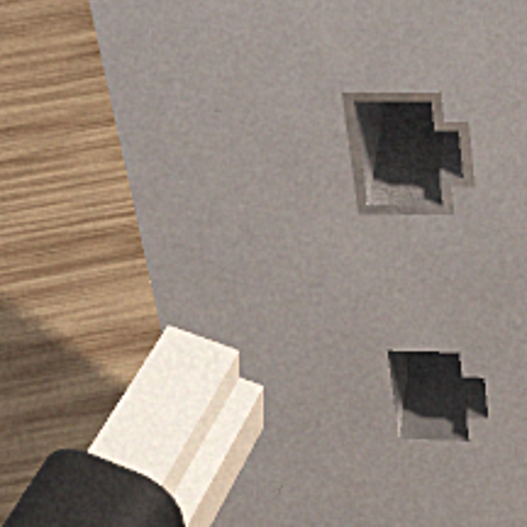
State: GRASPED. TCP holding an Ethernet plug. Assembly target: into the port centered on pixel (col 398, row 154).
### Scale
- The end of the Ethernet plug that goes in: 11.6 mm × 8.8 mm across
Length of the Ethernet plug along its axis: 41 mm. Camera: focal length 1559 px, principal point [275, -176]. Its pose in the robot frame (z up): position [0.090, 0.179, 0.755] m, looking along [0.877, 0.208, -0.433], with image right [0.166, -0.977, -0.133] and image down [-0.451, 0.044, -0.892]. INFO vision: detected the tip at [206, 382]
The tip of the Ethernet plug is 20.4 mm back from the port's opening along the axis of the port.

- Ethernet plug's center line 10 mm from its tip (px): [151, 476]
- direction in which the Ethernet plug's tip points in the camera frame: [0.41, -0.47, 0.78]
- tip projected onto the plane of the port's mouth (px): [249, 221]
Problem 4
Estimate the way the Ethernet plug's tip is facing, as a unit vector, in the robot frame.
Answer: [0.97, -0.26, 0.03]
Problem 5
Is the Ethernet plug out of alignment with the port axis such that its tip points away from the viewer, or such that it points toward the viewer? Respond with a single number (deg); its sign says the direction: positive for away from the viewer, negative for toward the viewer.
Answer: -6
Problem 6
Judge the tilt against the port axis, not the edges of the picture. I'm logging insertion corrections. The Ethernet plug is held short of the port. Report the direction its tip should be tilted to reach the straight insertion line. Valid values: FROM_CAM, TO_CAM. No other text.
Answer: FROM_CAM
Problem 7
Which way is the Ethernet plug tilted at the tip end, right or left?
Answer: Right
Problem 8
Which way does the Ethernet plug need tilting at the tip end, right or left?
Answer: Left
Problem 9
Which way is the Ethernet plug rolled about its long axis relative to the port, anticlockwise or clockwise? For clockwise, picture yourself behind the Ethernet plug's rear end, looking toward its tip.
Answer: clockwise
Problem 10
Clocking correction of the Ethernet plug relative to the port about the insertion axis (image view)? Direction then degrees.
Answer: CCW 9 deg
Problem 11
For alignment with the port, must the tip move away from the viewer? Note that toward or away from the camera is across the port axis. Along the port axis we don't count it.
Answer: no
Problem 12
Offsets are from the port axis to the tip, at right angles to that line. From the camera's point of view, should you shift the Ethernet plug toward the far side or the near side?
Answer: The near side
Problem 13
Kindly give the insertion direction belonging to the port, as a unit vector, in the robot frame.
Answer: [1.00, 0.00, 0.00]
